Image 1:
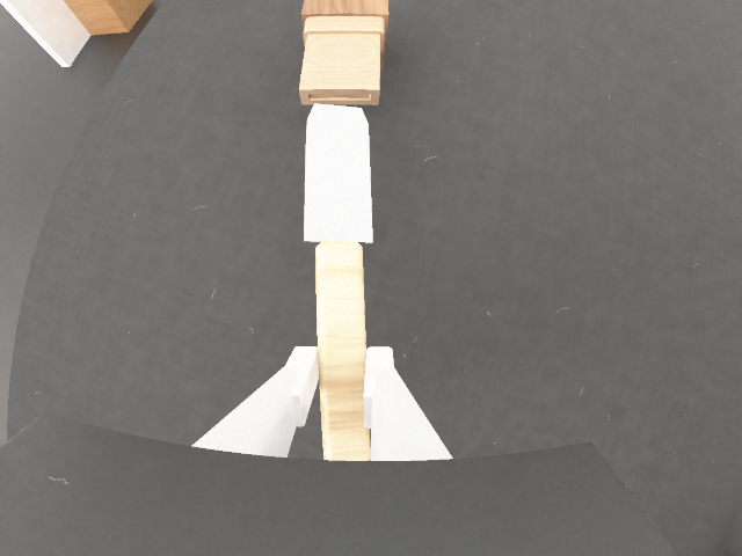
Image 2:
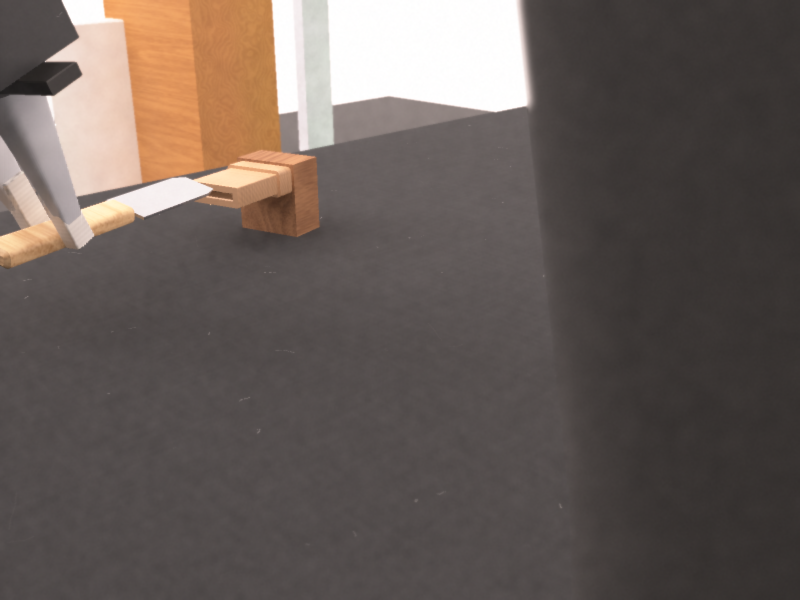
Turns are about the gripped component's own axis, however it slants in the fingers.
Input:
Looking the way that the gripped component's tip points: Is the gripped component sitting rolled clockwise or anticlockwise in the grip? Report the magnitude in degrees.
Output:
16.1 degrees clockwise
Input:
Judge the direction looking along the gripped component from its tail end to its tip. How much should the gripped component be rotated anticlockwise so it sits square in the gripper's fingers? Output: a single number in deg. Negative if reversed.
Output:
16.1
